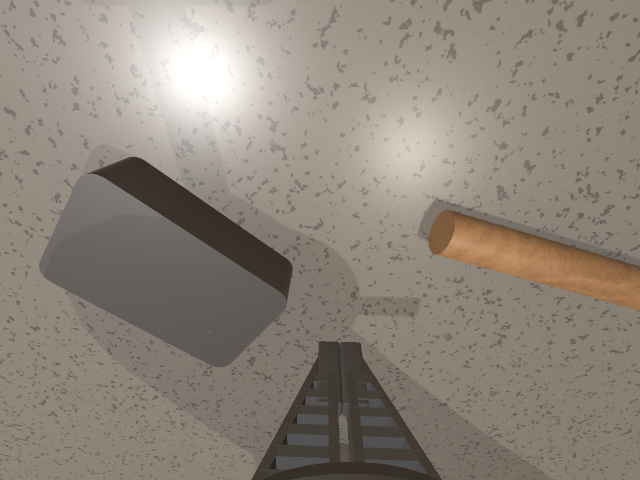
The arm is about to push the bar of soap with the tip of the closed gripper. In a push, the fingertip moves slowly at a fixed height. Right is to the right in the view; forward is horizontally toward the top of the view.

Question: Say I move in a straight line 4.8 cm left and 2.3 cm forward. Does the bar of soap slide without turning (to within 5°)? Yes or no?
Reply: Yes
